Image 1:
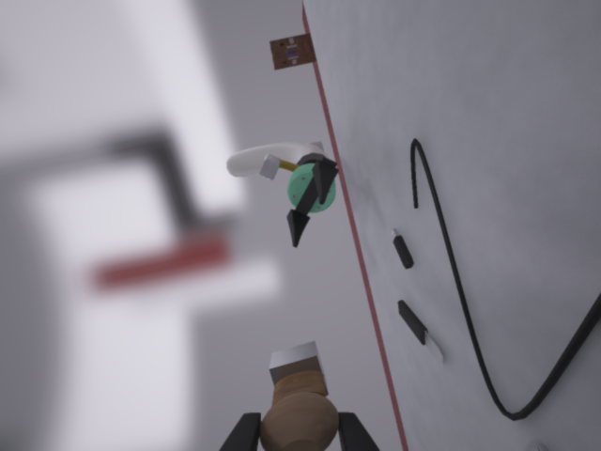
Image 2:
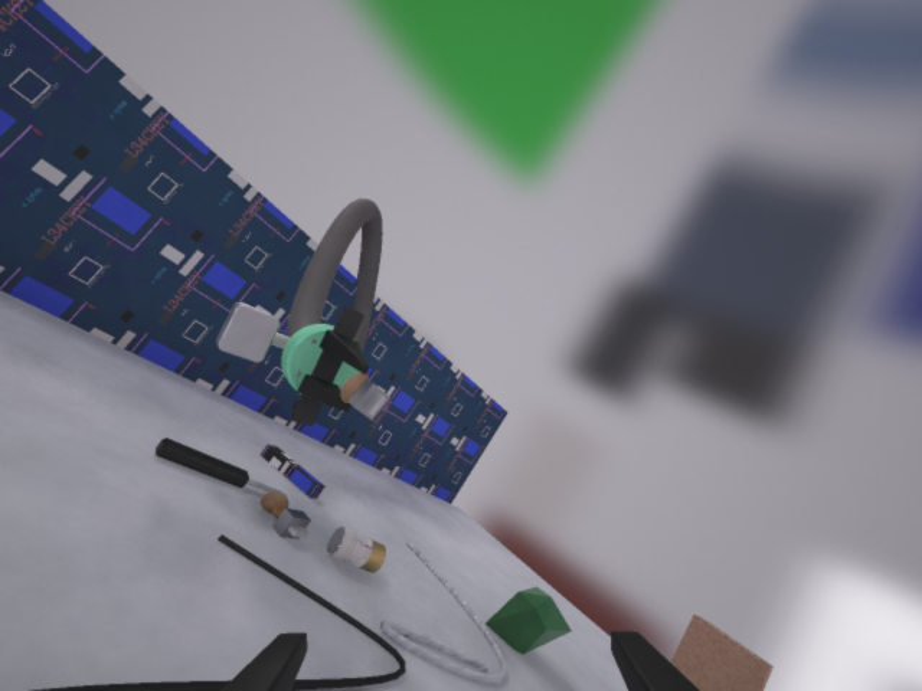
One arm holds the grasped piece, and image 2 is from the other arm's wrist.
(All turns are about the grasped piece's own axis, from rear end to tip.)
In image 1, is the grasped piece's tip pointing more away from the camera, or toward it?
Away
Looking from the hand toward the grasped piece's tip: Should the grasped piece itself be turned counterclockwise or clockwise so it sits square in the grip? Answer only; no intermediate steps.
Clockwise
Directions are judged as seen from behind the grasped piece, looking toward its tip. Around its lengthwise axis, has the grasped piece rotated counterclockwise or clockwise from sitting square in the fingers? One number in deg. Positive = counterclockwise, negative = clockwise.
+16.0
